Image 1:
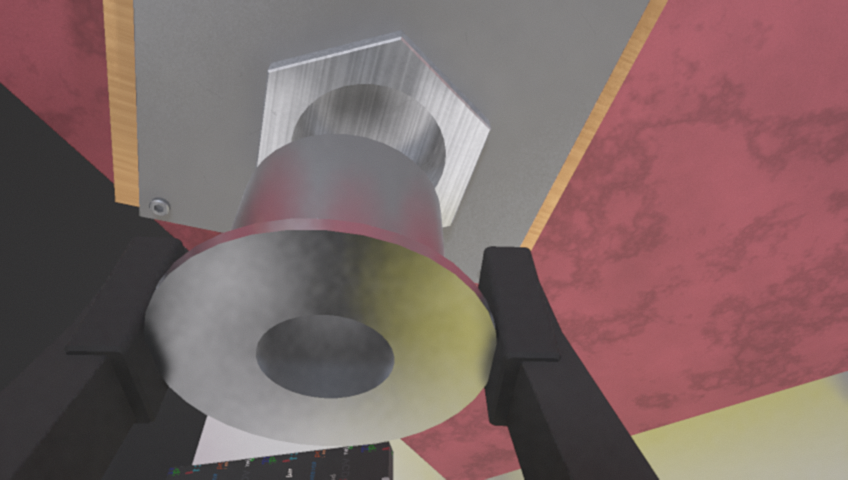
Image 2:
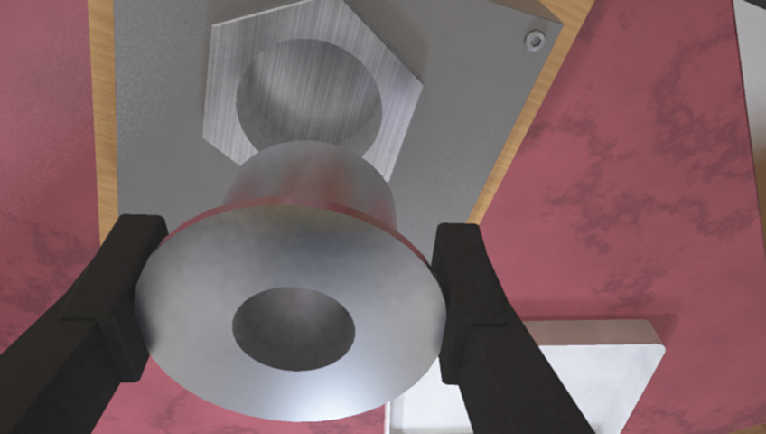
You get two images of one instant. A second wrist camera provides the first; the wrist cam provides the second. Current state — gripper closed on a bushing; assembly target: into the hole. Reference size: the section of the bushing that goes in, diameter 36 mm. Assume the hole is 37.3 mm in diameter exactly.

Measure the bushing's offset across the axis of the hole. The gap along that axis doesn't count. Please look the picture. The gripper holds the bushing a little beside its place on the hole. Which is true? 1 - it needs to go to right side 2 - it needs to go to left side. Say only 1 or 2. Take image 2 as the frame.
2
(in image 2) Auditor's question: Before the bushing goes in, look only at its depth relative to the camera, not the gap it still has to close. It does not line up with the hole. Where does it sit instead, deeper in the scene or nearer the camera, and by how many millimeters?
Deeper in the scene, 7.0 mm
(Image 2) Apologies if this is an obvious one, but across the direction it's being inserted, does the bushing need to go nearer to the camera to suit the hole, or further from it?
nearer
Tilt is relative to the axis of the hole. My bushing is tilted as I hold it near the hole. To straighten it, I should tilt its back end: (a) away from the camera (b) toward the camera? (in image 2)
a
